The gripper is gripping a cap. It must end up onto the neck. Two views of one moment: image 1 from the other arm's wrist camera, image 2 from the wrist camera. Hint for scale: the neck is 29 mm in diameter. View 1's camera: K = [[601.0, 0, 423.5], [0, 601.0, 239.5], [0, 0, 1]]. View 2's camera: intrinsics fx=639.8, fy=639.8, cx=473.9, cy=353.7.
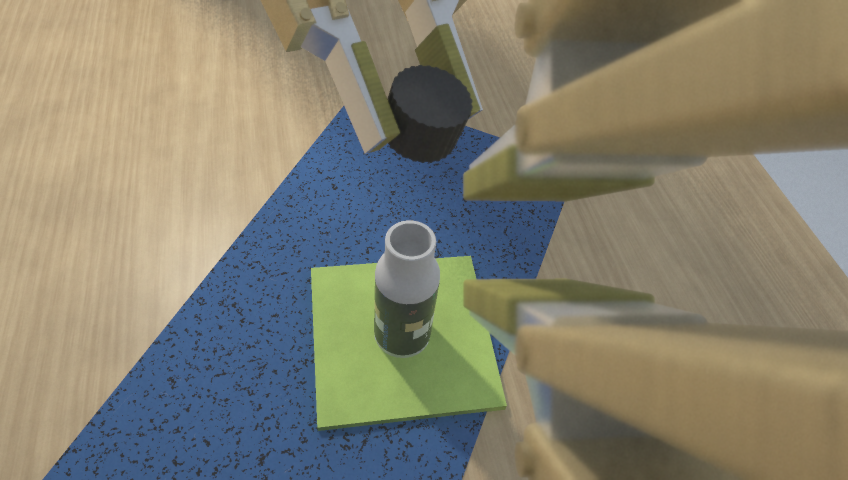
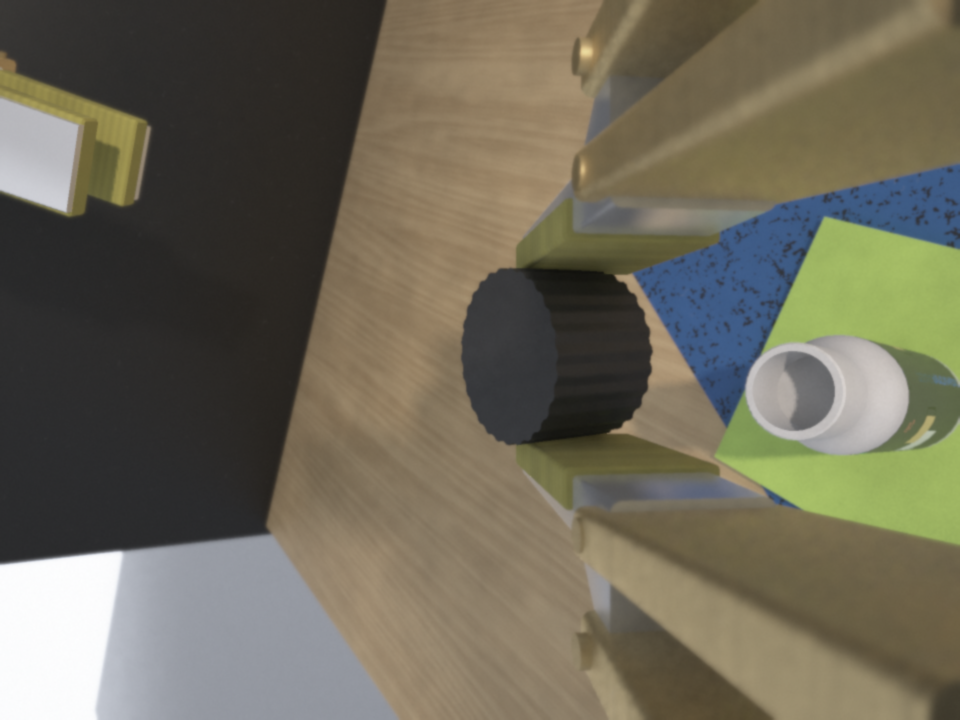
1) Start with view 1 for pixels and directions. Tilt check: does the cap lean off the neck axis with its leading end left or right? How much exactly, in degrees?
Left, 12 degrees
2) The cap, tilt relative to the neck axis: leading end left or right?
Left
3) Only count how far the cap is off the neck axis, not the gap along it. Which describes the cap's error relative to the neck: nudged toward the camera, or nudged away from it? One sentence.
It's nudged toward the camera.
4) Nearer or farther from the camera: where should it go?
farther
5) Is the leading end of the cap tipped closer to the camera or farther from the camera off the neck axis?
Farther
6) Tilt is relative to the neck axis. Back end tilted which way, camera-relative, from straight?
Toward the camera.
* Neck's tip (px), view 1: (410, 239)
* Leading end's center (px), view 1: (418, 131)
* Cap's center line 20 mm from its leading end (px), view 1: (431, 100)
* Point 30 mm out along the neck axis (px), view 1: (414, 204)
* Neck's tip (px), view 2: (791, 390)
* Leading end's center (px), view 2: (592, 352)
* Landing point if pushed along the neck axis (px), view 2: (773, 373)
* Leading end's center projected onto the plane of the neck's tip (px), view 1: (408, 249)
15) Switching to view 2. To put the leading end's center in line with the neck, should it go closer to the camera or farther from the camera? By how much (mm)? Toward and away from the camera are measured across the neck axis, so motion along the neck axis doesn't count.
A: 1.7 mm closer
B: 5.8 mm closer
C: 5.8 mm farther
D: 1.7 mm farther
B
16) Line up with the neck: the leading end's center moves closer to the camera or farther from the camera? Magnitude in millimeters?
Closer, 5.8 mm
